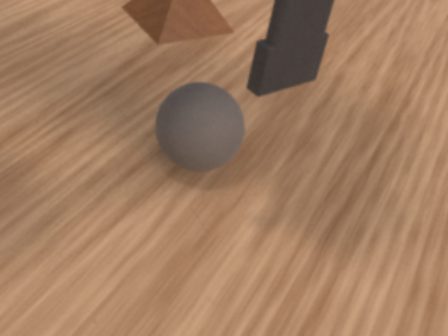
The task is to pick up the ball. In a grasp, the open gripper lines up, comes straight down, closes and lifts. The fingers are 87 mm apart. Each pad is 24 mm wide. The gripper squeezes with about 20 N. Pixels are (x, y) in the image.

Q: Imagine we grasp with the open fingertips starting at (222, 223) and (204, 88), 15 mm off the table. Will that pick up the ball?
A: Yes.
